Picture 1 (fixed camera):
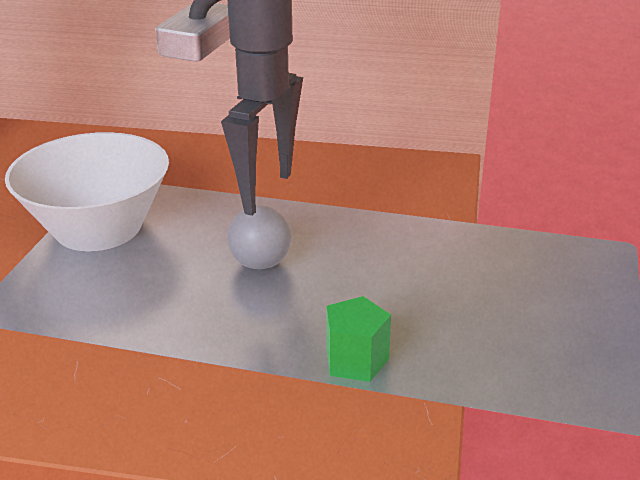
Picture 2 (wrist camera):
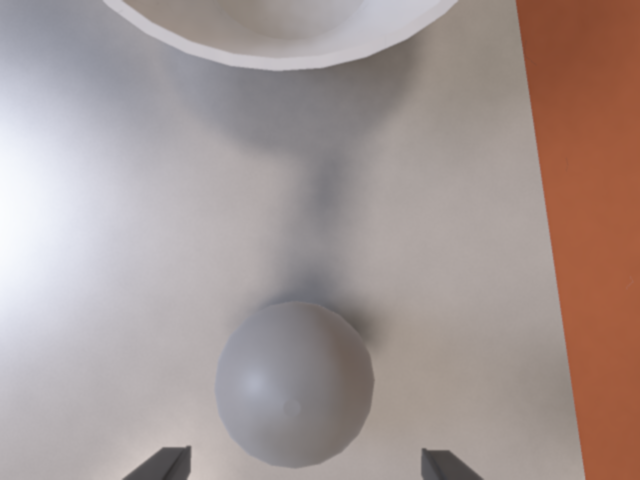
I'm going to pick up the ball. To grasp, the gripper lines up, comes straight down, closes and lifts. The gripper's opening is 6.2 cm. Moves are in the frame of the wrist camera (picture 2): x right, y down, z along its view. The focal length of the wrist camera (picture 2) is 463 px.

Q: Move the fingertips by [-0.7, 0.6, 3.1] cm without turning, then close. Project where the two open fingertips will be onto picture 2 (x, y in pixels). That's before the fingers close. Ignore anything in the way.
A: [196, 433] and [380, 436]

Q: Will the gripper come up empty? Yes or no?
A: Yes

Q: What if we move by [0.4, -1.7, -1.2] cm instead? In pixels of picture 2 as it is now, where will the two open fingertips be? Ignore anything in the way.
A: [195, 410] and [448, 413]

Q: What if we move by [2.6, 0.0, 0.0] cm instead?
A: [290, 458] and [518, 461]

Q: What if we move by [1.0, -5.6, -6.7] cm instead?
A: [123, 267] and [618, 276]

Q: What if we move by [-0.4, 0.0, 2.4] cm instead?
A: [199, 423] and [391, 426]

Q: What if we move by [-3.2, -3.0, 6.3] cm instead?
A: [156, 310] and [309, 313]
